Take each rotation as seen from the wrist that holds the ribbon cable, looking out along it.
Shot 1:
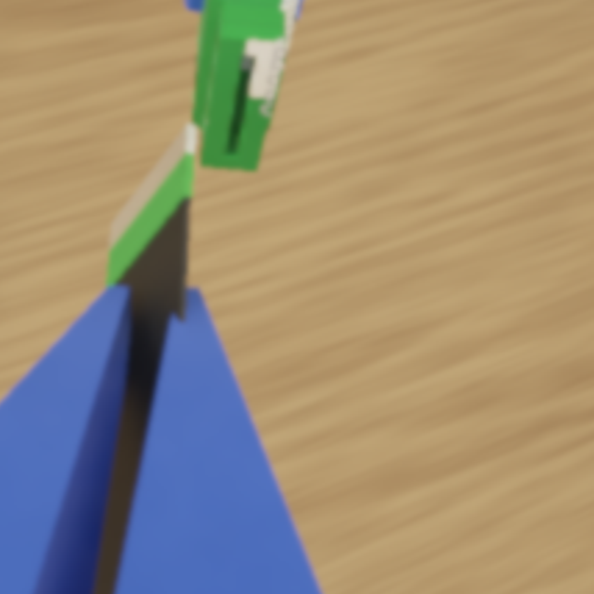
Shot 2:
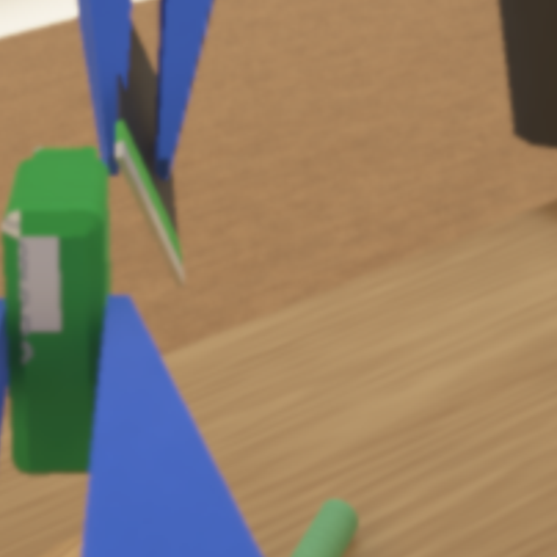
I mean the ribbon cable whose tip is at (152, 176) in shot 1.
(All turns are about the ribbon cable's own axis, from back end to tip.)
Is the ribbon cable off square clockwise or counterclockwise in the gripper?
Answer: clockwise
